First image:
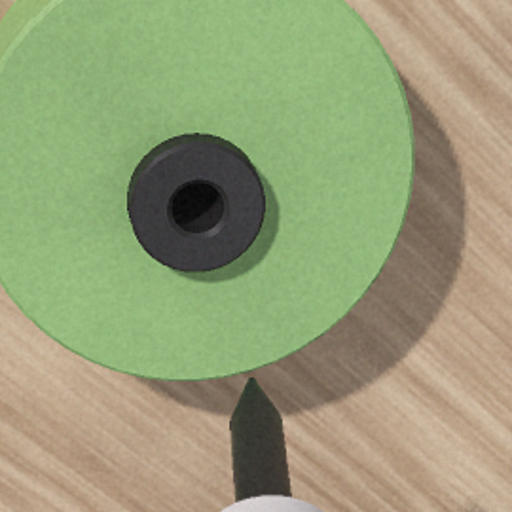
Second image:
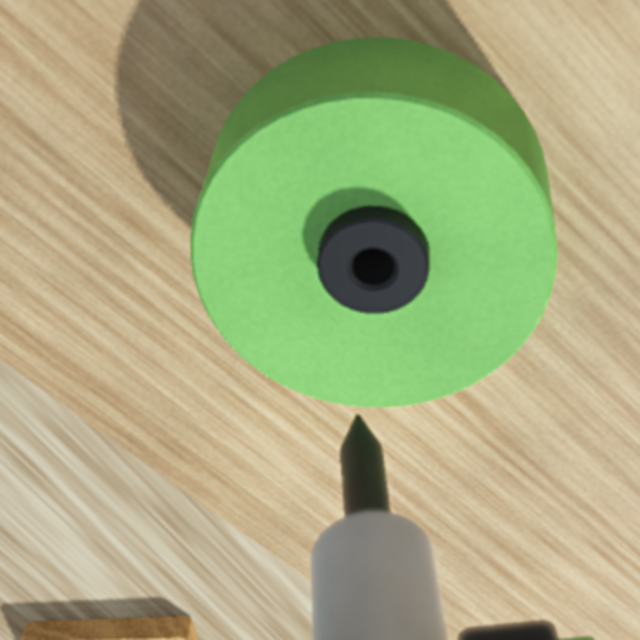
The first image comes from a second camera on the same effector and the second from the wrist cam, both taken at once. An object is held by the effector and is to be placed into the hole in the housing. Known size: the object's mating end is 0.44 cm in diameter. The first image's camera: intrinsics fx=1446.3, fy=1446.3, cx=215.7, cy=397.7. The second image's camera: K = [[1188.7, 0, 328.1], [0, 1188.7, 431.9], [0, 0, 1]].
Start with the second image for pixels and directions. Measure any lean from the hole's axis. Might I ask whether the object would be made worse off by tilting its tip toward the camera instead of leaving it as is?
No
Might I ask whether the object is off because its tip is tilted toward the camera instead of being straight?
No
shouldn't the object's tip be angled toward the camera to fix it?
yes
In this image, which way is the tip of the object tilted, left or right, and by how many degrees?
Left, 6 degrees
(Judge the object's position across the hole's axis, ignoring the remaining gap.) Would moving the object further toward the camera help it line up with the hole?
No
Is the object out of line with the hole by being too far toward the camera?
Yes
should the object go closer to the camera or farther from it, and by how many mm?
farther from the camera, 3 mm
